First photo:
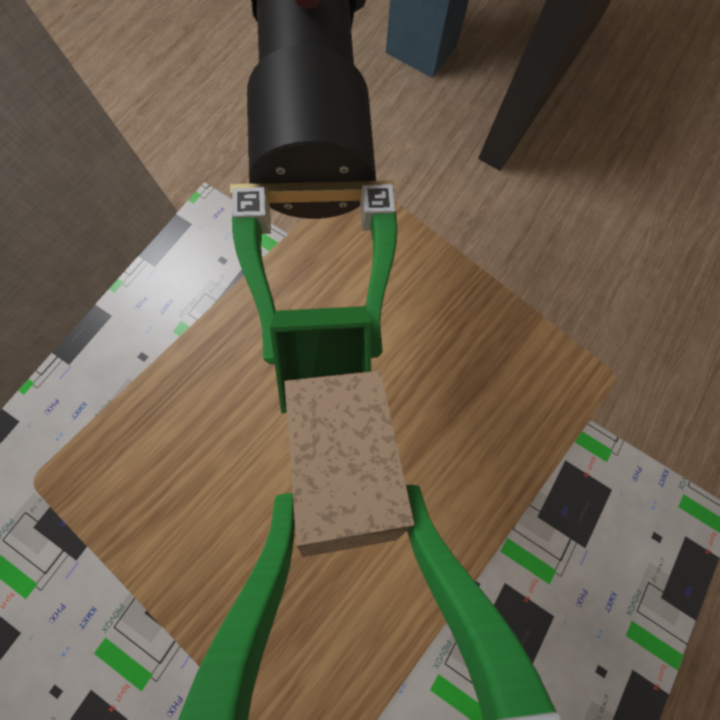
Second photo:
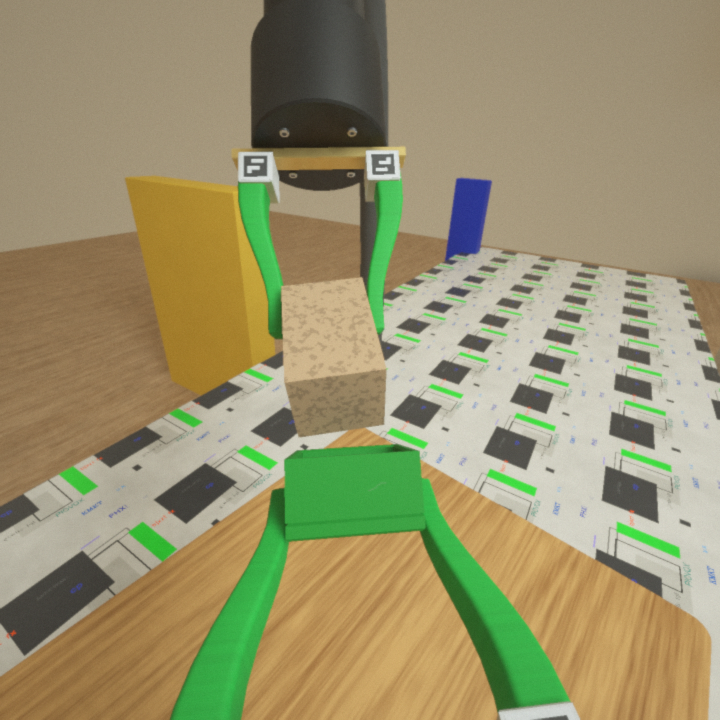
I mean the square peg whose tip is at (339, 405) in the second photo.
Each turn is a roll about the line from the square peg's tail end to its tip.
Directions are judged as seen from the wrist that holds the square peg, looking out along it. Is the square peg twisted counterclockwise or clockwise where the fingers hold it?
Clockwise

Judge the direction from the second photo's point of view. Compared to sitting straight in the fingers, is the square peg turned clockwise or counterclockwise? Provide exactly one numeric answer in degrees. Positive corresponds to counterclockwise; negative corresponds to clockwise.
2
